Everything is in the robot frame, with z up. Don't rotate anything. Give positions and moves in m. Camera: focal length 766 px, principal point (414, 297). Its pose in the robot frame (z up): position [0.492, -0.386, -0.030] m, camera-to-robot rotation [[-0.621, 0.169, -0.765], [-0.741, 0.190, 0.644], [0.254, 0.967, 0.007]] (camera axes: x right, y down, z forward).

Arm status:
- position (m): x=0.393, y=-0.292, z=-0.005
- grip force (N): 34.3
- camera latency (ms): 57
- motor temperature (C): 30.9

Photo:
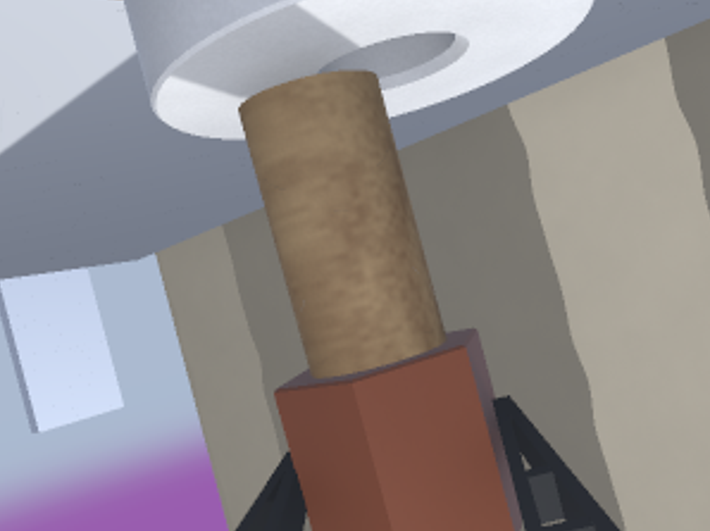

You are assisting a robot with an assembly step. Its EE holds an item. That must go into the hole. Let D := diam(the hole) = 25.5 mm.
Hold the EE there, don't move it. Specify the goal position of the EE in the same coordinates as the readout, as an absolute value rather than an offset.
x=0.393, y=-0.292, z=-0.005
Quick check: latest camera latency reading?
57 ms
